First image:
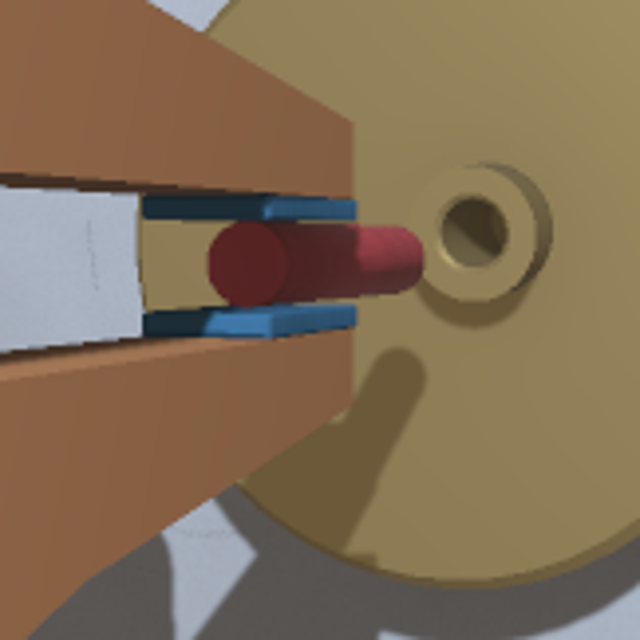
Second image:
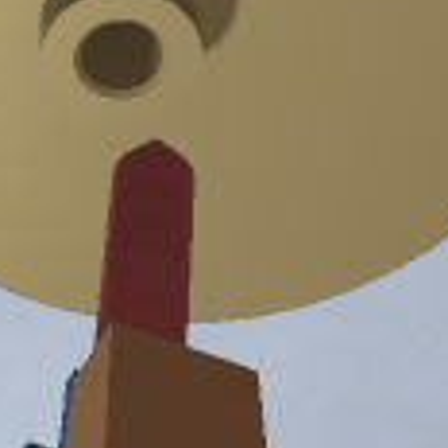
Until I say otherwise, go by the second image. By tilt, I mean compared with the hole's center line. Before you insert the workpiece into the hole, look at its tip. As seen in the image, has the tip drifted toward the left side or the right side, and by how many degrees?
The right side, 7 degrees

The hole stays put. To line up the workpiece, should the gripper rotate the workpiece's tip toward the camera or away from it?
Rotate the tip 2° away from the camera.

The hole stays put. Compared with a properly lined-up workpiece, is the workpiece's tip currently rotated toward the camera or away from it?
The tip is rotated 2° toward the camera.

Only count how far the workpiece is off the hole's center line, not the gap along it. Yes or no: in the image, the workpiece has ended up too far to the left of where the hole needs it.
No

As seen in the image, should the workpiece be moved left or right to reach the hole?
Left

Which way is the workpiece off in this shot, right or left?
It's off to the right.
